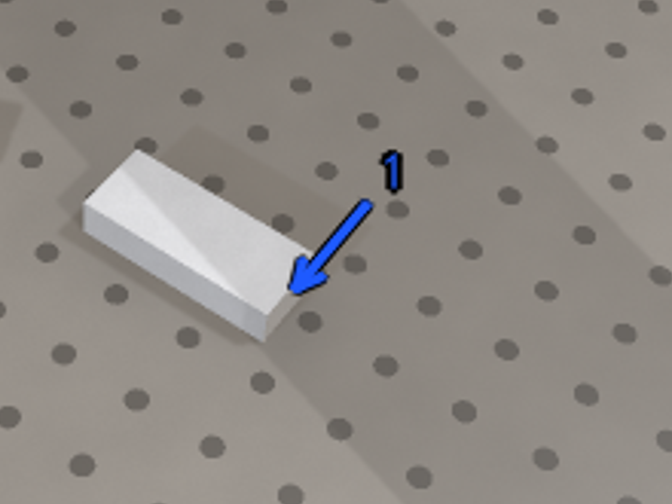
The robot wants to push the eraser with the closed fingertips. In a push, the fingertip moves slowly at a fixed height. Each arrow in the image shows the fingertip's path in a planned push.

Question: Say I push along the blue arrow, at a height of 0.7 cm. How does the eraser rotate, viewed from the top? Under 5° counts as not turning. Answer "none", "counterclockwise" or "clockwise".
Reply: clockwise
